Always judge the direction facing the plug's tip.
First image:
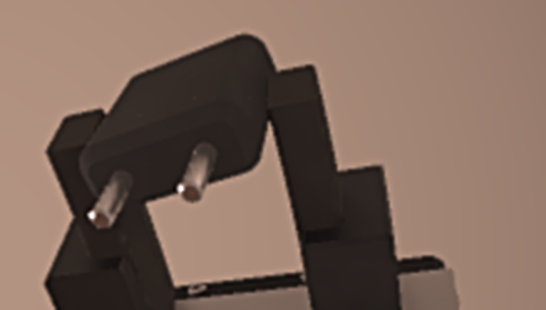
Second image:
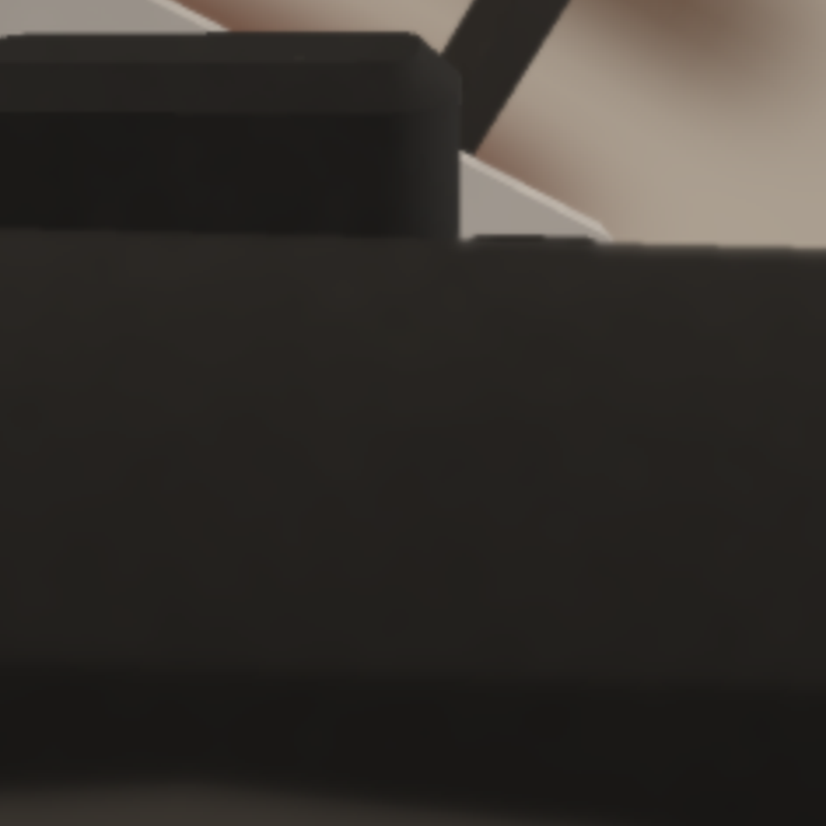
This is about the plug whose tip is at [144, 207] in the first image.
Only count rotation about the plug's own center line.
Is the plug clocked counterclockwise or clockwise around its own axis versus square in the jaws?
counterclockwise

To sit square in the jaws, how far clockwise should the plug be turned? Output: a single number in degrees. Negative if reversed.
+9
